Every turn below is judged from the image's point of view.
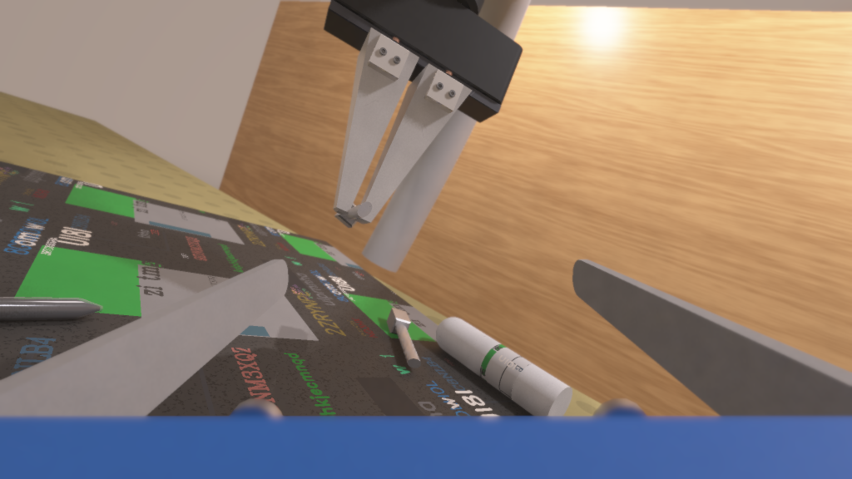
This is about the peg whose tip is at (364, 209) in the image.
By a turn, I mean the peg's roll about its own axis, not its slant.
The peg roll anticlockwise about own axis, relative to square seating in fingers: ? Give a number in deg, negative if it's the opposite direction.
-17
